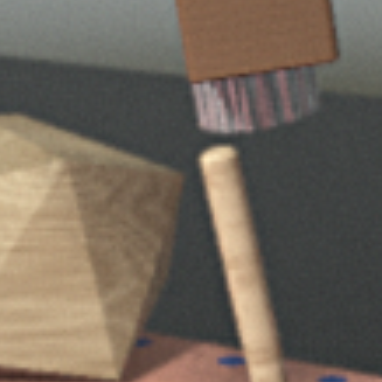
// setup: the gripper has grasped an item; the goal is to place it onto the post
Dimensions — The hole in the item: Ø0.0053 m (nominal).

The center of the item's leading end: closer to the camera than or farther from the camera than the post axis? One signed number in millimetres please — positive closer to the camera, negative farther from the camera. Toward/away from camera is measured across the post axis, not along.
-4.1
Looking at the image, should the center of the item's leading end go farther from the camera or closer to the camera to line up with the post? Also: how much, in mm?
Closer, 4.1 mm
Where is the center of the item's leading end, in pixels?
(260, 114)
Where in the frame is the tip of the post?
(217, 150)
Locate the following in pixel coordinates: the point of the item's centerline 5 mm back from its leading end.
(254, 78)
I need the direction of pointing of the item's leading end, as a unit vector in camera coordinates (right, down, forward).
[0.18, 0.92, 0.36]
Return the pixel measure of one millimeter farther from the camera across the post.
1.9
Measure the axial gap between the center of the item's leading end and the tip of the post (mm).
2.6 mm
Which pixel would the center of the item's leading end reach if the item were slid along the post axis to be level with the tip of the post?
(264, 132)
